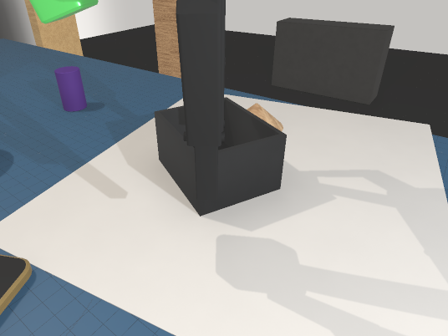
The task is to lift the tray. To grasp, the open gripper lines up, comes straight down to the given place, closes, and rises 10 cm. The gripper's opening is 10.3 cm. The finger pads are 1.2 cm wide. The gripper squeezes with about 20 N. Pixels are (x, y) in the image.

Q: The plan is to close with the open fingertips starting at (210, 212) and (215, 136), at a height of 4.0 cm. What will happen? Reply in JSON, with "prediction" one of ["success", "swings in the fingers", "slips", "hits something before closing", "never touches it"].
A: {"prediction": "success"}
